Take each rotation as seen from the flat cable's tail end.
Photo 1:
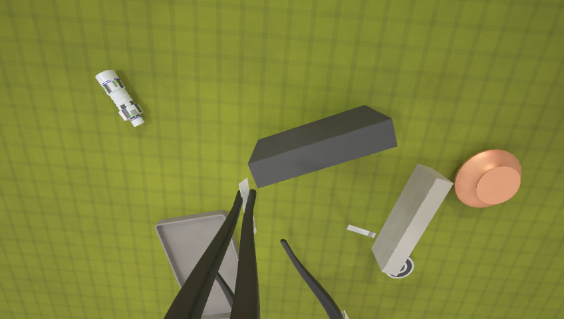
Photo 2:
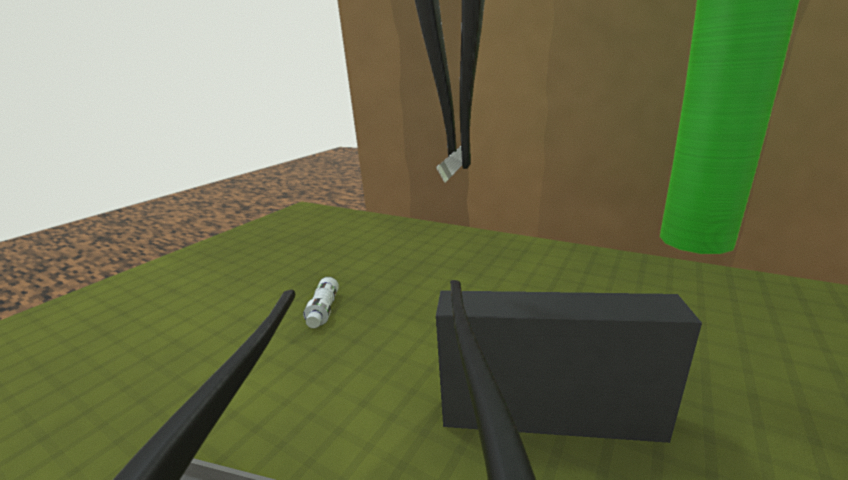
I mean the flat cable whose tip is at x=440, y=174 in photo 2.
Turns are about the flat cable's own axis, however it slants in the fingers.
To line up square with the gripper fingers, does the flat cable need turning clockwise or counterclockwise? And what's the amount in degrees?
counterclockwise, 27.8 deg

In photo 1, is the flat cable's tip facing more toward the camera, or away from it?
away
